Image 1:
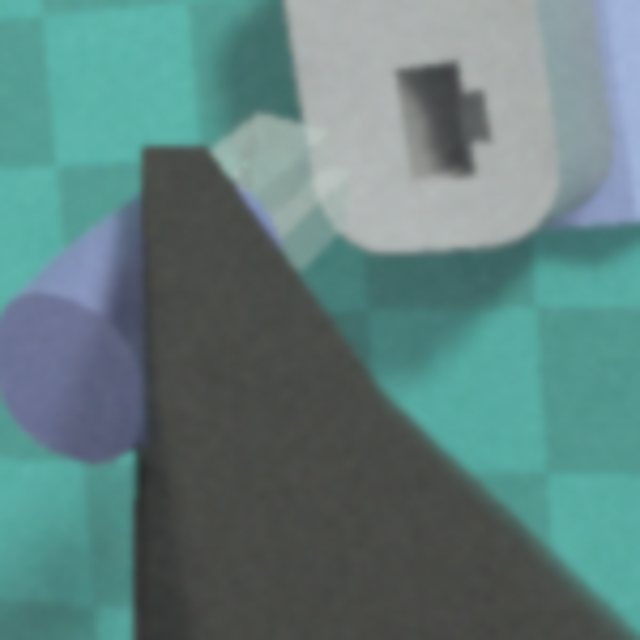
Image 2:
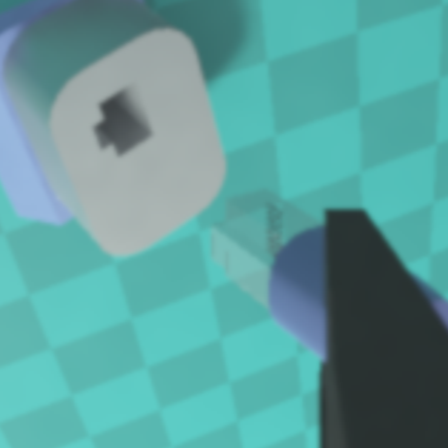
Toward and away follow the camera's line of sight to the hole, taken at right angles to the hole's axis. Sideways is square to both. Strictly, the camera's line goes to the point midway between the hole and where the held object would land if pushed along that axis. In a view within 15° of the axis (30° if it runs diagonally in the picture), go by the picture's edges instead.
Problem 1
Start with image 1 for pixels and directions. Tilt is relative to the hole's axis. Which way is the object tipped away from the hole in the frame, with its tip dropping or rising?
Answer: rising
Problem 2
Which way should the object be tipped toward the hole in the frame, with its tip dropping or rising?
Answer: dropping
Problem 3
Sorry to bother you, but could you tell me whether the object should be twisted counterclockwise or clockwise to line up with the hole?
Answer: Counterclockwise
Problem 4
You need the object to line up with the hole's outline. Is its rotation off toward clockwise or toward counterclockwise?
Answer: It's off toward clockwise.
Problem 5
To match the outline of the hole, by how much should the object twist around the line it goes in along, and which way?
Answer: Anticlockwise, 21°.
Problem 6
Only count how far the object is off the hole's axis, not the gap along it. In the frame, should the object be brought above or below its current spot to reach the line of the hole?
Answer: Above
